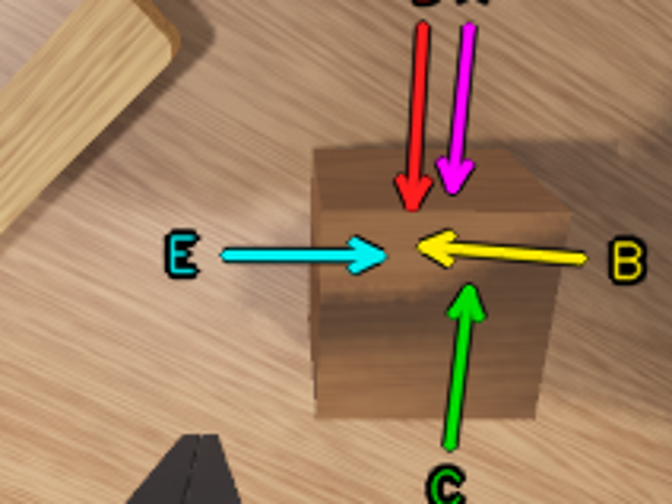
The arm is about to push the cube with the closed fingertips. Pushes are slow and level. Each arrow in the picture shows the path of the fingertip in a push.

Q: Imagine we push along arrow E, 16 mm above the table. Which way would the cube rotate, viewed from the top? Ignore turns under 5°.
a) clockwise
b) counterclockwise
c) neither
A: c
